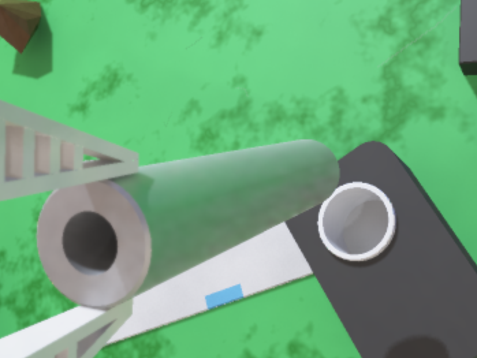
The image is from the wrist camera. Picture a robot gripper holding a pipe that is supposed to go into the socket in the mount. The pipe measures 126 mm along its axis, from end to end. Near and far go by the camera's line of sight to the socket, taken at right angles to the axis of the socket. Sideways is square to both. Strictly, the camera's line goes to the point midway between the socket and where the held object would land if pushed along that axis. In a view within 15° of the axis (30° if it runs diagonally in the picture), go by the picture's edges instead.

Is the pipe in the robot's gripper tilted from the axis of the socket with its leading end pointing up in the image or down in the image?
Up
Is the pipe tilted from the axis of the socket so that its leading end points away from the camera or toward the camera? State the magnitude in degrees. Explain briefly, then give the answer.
Leading end at (306, 172)
50 mm back along its center line: (253, 190)
If it were straight, that would be at (239, 130)
The difference has a component of 37.3 px toward the camera
At about 3.26 px/mm, that's 37.3 / 3.26 = 11.4 mm
Its tail end leans asin(11.4 / 50) = 13° that way, so its leading end points away from the camera
Answer: Away, 13°
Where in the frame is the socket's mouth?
(354, 220)
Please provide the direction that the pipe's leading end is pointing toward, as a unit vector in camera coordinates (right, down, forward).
[0.37, -0.08, 0.93]
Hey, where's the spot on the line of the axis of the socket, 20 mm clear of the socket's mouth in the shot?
(338, 211)
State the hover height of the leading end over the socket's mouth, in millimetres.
55.8 mm
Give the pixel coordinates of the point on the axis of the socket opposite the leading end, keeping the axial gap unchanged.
(303, 192)
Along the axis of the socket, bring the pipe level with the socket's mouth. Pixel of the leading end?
(357, 204)
